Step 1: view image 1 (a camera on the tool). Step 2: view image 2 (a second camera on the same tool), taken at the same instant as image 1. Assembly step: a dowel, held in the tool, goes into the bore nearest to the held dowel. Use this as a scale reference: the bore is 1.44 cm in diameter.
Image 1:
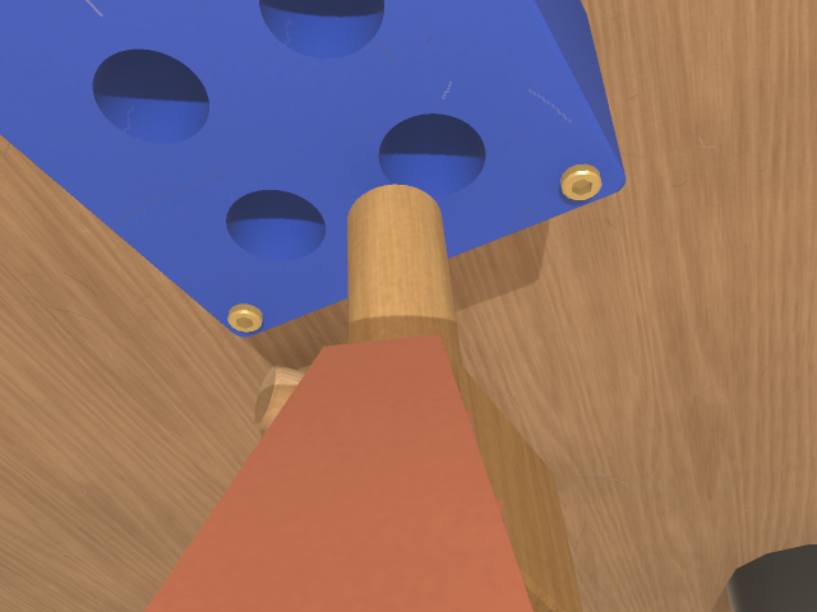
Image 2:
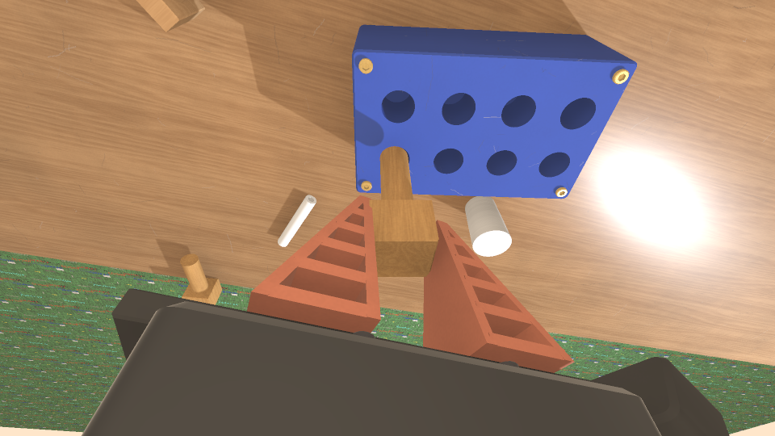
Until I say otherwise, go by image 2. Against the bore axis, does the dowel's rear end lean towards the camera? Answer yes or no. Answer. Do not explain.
No

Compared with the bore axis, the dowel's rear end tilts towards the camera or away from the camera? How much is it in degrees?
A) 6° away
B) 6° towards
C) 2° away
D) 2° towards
A

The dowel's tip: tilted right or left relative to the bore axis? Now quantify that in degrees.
Left, 2°

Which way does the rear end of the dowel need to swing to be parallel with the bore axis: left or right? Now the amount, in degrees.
Left, 2°

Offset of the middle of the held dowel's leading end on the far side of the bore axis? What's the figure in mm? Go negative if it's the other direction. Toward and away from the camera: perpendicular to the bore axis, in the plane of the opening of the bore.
-6

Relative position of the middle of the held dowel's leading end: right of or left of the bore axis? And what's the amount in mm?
0 mm

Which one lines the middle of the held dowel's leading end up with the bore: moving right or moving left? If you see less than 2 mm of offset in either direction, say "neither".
neither

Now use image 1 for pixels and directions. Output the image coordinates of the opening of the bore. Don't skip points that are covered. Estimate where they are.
(432, 157)

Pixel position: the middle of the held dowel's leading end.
(394, 222)

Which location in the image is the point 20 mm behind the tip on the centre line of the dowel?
(403, 333)

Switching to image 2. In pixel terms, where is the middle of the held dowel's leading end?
(393, 157)

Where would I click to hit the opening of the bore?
(394, 159)

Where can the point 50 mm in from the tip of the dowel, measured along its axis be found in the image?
(400, 247)

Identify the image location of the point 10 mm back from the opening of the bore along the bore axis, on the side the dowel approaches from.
(395, 171)

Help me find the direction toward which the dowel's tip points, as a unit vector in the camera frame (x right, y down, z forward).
[-0.03, -0.74, 0.67]

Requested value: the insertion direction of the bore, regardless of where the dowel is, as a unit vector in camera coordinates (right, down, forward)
[0.00, -0.67, 0.74]

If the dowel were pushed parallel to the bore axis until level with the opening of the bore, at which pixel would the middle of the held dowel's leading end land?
(393, 148)

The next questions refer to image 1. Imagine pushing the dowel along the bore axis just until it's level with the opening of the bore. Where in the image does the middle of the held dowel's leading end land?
(395, 179)

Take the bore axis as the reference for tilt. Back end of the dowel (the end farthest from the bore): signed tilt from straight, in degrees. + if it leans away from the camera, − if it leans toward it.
-5°

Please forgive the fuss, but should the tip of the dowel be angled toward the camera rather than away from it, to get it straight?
Yes
